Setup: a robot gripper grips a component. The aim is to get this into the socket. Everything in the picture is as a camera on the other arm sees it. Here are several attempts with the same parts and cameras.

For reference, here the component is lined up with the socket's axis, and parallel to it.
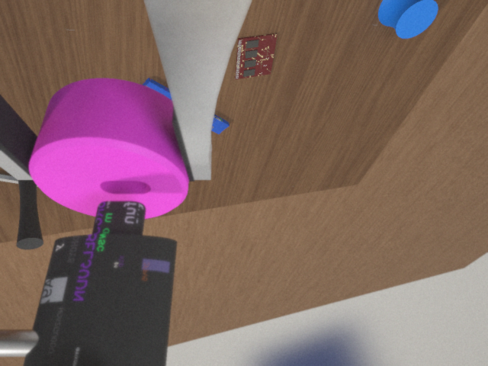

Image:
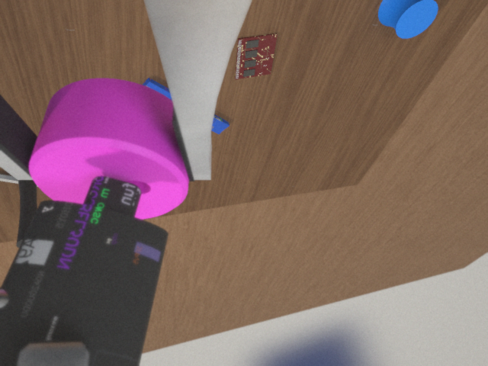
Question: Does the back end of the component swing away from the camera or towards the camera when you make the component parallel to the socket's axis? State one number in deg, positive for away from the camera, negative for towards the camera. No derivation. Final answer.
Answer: 5
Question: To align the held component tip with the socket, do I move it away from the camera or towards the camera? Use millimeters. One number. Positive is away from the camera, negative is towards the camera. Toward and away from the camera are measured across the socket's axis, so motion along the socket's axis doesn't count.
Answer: 6
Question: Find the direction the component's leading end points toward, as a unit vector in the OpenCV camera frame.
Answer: [0.08, -0.78, 0.61]
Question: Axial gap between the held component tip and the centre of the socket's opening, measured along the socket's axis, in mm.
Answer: 4 mm

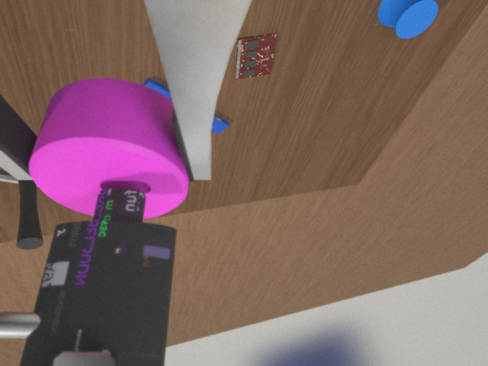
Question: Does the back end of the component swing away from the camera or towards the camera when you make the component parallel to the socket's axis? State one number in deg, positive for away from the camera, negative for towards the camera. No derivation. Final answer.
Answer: 0
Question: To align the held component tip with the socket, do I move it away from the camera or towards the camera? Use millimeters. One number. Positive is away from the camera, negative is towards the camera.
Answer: 0
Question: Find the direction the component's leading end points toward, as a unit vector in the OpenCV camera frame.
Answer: [0.00, -0.85, 0.52]
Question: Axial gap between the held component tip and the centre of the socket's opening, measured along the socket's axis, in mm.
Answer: 3 mm

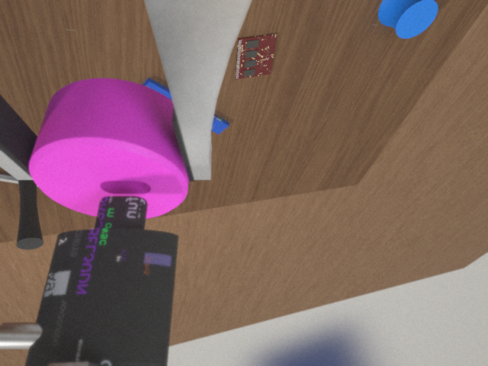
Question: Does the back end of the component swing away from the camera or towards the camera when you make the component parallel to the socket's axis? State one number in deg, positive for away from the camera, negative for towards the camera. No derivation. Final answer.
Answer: 0
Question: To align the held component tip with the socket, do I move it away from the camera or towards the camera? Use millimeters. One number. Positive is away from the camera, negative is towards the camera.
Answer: 0
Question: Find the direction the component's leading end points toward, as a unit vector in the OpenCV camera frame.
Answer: [0.00, -0.85, 0.52]
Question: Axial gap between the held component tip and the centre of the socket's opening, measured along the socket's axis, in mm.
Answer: 5 mm
